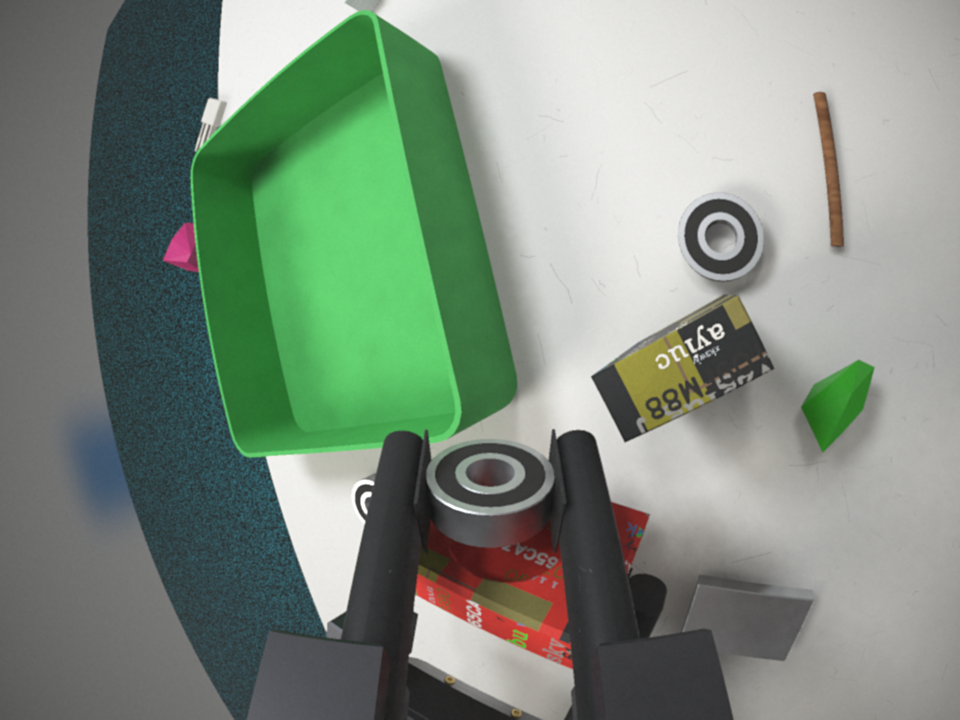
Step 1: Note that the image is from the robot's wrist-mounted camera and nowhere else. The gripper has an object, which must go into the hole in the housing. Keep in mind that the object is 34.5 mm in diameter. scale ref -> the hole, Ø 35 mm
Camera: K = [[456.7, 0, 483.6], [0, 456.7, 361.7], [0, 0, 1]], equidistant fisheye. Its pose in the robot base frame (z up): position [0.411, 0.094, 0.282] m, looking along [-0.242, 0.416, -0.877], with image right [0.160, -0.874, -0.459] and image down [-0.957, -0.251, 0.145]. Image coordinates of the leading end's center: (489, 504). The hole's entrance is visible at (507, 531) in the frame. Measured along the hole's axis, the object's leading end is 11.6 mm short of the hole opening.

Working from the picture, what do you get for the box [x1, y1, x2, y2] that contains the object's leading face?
[427, 469, 551, 547]
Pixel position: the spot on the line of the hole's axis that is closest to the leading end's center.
(508, 505)
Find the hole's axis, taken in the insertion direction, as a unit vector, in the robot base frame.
[-0.95, -0.02, -0.31]
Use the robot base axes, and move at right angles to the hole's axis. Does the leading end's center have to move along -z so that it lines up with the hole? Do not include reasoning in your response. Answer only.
yes
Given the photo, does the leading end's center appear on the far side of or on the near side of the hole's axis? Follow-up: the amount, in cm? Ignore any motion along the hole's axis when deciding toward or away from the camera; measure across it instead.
0.02 cm to the far side
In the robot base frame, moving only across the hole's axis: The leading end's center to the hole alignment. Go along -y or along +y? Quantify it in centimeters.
0.48 cm -y
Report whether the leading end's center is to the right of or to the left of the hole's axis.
left
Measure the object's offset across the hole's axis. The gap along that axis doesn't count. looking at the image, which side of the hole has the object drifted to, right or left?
left
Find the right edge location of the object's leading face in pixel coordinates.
(551, 505)
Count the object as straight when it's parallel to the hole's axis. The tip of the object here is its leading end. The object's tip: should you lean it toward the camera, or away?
away
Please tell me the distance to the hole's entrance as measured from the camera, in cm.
13.7 cm
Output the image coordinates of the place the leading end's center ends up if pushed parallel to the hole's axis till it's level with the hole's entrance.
(489, 530)
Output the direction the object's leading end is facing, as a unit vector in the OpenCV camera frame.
[0.00, 0.93, 0.37]
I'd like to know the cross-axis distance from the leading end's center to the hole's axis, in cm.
0.53
